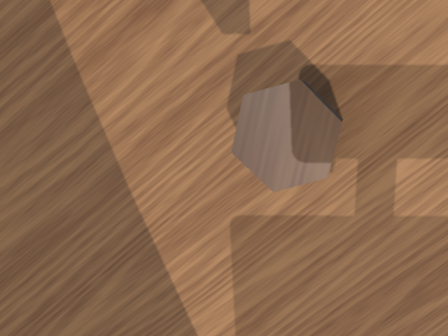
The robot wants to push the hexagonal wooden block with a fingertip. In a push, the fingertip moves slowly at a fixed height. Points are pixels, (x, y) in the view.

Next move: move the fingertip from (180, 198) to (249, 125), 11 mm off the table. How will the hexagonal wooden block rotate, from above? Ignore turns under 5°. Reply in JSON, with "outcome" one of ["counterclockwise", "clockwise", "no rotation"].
{"outcome": "clockwise"}
